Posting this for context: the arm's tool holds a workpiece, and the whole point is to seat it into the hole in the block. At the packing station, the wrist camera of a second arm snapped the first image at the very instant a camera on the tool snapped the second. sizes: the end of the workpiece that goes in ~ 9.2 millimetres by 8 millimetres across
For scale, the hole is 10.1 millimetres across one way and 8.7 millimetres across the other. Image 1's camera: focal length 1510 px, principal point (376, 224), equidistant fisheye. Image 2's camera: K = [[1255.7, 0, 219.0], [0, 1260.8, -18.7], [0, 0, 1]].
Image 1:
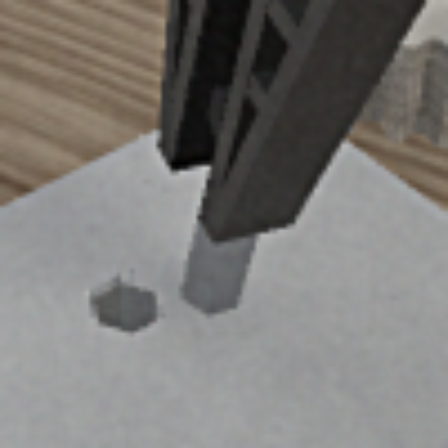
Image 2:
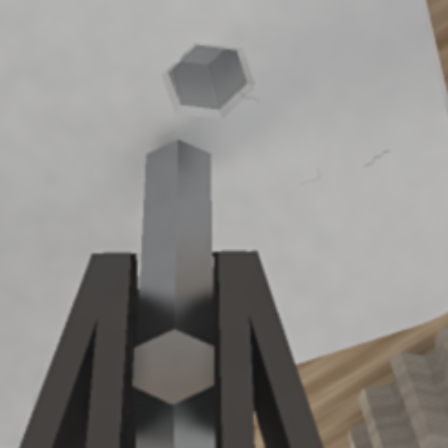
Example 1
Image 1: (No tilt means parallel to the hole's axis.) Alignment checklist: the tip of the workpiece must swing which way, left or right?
right
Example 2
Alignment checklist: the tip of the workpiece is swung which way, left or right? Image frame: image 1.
left
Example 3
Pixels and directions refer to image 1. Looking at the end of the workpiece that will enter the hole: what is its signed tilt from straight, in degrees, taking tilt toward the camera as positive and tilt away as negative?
-5°
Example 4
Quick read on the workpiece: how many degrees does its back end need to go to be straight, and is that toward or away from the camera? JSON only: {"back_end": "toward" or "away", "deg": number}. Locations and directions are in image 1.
{"back_end": "away", "deg": 5}
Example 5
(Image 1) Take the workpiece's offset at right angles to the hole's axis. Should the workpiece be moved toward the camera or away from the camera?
toward the camera
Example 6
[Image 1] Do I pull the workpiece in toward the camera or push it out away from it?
Pull it in toward the camera, 1 mm.
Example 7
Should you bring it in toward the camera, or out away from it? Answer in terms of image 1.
In toward the camera
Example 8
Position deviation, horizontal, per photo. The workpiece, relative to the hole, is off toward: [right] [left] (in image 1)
Right
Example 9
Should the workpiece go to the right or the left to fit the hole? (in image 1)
It should go to the left.
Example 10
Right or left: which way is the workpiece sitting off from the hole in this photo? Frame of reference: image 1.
right
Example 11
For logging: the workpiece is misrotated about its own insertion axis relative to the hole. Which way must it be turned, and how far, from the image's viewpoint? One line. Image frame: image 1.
counterclockwise 15 degrees
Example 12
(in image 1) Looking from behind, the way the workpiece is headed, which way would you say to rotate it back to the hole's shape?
Counterclockwise.
